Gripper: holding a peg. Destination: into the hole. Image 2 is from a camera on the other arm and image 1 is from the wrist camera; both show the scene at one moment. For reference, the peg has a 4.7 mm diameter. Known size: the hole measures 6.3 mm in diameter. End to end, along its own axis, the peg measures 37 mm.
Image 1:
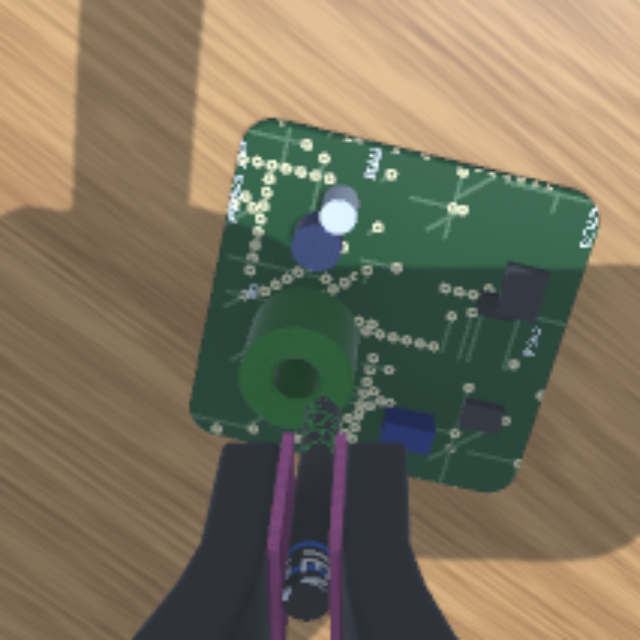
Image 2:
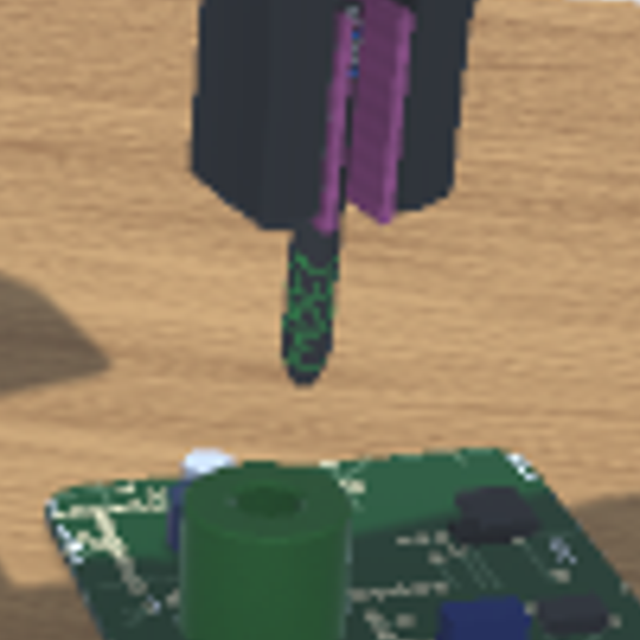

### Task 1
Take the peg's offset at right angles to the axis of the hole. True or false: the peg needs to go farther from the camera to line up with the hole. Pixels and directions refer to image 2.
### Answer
False
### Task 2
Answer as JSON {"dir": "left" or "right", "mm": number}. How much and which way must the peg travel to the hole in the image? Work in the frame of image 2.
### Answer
{"dir": "left", "mm": 2.7}
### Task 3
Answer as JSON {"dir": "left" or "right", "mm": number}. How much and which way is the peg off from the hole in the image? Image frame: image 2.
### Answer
{"dir": "right", "mm": 2.7}
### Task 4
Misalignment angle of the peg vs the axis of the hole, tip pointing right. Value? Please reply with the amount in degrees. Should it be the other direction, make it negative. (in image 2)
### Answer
-2
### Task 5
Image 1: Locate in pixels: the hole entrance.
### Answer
(295, 381)
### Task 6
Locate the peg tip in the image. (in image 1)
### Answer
(323, 403)
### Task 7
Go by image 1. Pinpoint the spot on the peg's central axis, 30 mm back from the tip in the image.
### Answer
(310, 558)
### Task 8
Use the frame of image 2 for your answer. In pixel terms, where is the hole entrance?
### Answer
(267, 498)
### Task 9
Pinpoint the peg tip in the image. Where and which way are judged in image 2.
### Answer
(302, 382)
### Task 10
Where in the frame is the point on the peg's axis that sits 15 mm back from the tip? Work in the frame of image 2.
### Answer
(316, 231)
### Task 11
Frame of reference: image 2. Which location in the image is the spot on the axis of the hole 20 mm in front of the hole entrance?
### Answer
(277, 300)
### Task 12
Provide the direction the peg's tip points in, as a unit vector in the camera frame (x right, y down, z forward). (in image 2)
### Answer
[-0.05, 0.91, 0.42]
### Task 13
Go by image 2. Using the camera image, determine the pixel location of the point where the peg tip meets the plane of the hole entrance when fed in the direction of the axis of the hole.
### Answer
(297, 477)
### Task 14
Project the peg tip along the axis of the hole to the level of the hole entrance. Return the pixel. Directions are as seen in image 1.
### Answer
(329, 365)
